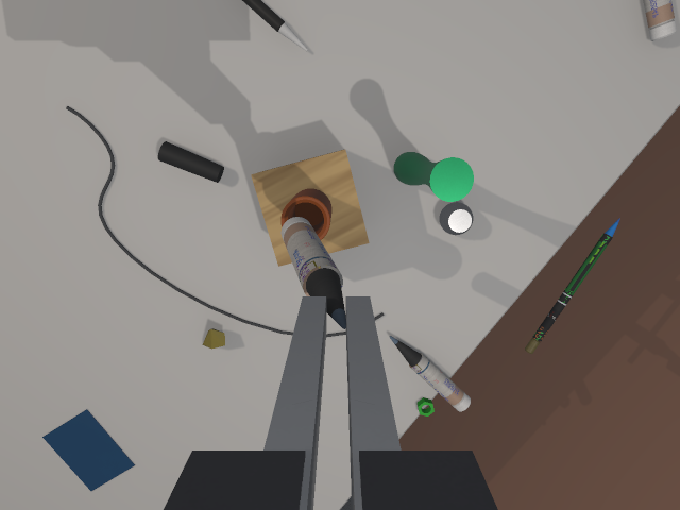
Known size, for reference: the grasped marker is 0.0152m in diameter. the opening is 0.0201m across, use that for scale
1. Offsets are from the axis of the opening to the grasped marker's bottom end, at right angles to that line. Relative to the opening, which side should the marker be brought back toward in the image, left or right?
Right

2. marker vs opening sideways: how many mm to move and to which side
2.3 mm, right

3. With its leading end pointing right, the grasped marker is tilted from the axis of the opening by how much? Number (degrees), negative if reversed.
-14.5

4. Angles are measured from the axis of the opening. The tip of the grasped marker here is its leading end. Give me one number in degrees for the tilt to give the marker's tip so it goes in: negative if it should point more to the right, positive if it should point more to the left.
-14.5°

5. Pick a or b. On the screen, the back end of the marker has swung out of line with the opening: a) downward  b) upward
a

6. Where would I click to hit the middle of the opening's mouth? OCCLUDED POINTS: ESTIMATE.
x=305, y=221

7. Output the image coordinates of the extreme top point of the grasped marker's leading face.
x=296, y=218

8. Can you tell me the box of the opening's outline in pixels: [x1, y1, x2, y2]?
[287, 202, 323, 238]

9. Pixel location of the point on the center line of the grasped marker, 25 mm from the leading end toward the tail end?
x=306, y=250

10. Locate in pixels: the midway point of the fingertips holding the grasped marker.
x=336, y=311

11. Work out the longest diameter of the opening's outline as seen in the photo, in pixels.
37

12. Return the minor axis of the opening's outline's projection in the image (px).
36

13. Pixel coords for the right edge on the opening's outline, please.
x=324, y=221

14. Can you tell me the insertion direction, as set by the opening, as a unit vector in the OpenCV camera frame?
[0.00, -0.23, 0.97]

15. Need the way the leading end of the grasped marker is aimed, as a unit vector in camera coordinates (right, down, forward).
[-0.25, -0.38, 0.89]

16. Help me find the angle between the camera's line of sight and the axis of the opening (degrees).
9.9

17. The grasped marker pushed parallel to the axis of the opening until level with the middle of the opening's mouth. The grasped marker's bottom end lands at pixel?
x=301, y=221

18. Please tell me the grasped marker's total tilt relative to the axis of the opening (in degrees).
17.4
